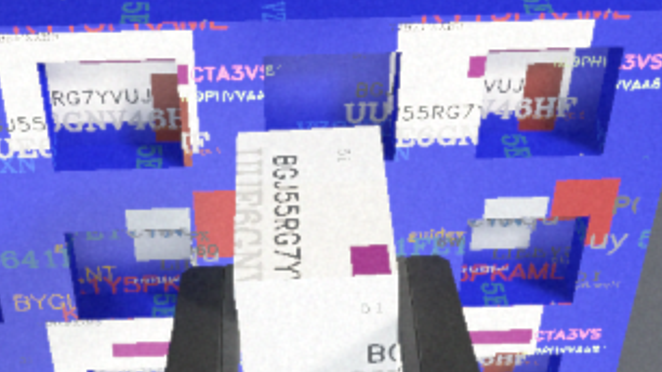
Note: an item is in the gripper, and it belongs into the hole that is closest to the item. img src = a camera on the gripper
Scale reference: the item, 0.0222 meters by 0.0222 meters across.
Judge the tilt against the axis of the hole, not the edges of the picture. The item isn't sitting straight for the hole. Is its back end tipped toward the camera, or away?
Toward
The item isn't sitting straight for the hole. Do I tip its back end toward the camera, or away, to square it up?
Away
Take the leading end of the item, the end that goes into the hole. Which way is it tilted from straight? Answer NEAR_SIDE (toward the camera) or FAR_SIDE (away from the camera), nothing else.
FAR_SIDE
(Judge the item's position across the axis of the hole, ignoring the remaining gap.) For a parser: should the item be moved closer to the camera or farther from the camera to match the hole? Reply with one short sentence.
It should be moved farther from the camera.
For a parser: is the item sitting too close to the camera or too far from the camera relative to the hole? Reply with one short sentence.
It is too close to the camera.
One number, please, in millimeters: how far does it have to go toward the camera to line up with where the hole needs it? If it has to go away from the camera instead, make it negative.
-1.7 mm
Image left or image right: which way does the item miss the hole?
Image left
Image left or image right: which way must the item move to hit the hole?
Image right
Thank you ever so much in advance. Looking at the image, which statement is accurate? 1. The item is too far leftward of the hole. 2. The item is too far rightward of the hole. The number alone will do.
1
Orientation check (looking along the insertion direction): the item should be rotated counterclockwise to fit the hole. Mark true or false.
False
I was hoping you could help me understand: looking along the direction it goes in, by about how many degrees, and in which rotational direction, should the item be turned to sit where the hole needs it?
3° clockwise
